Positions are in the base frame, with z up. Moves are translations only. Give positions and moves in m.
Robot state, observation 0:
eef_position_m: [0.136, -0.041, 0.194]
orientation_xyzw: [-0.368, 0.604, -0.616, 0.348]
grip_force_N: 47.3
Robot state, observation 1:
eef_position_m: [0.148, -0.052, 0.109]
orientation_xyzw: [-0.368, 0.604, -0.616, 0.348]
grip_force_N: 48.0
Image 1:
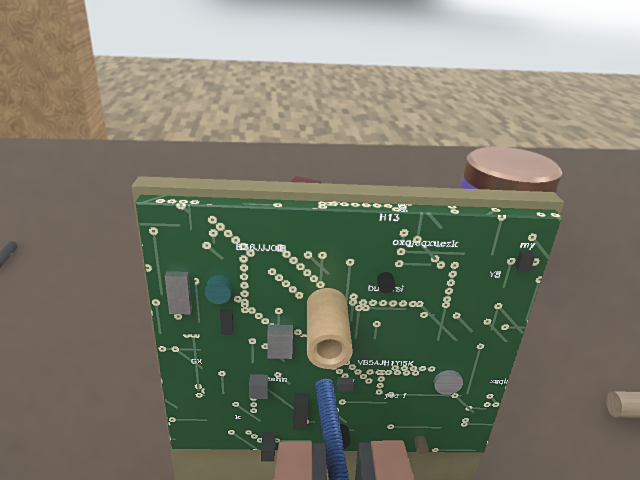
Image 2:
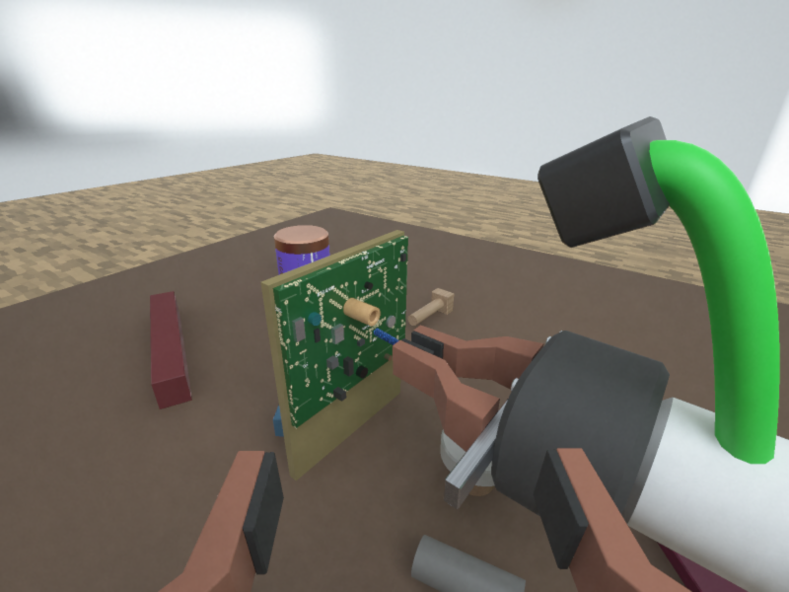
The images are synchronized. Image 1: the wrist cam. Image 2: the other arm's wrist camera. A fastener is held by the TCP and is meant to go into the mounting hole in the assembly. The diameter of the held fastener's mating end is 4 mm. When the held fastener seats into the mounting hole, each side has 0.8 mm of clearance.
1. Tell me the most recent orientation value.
[-0.368, 0.604, -0.616, 0.348]
